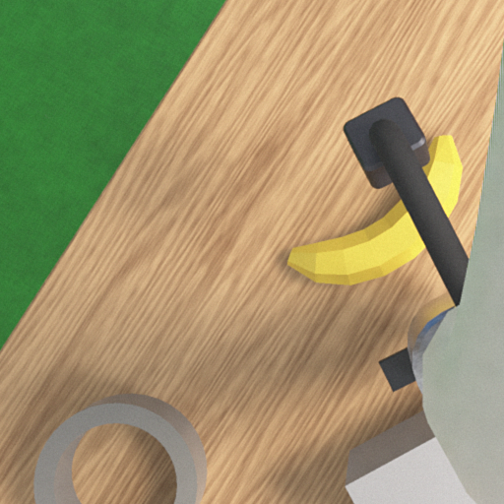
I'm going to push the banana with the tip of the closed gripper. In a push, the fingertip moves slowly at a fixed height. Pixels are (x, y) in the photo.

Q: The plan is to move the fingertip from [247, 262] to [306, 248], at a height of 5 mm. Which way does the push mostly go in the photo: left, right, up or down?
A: right

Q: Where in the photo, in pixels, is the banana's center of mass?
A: [391, 227]

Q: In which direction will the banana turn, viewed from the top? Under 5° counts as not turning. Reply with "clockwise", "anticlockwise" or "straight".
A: straight
